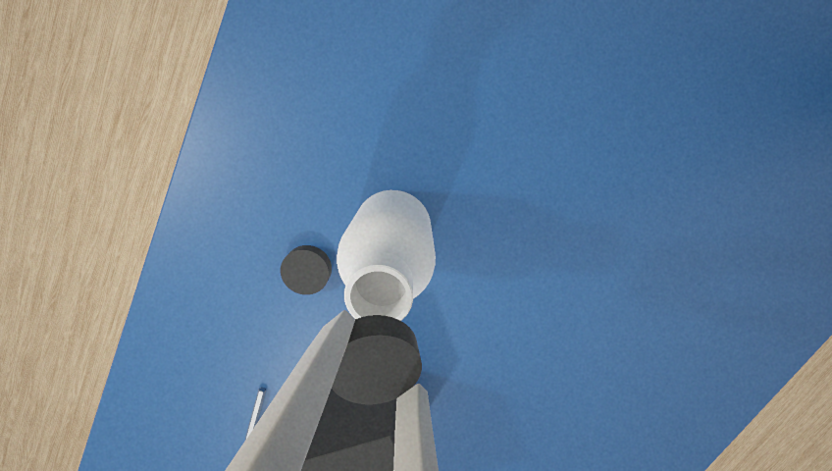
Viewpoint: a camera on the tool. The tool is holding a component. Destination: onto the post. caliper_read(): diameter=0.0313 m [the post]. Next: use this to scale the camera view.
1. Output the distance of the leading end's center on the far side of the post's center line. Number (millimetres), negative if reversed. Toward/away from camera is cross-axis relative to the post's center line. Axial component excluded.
11.6
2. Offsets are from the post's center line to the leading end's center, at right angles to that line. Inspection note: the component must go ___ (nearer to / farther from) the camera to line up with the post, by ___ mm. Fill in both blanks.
Nearer to, 11.6 mm
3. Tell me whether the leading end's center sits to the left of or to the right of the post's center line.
right
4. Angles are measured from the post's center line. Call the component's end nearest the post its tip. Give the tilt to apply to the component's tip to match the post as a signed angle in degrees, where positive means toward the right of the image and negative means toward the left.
+10.8°
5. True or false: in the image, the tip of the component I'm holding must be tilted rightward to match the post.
True
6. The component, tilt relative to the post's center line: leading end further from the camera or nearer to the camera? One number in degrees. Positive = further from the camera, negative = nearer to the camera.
-9.0
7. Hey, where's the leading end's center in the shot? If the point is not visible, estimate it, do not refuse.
(373, 349)
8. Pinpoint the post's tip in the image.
(378, 297)
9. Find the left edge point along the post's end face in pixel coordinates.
(345, 291)
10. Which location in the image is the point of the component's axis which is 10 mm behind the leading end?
(375, 368)
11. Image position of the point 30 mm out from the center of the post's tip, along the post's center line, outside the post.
(371, 332)
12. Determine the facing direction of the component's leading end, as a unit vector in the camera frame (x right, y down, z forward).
[-0.15, -0.47, 0.87]
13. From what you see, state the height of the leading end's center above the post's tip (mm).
23.8
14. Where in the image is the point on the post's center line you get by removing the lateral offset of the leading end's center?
(373, 323)
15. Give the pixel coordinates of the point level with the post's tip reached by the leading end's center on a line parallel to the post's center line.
(378, 320)
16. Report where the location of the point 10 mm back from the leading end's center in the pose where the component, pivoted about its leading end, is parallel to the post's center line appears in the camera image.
(370, 364)
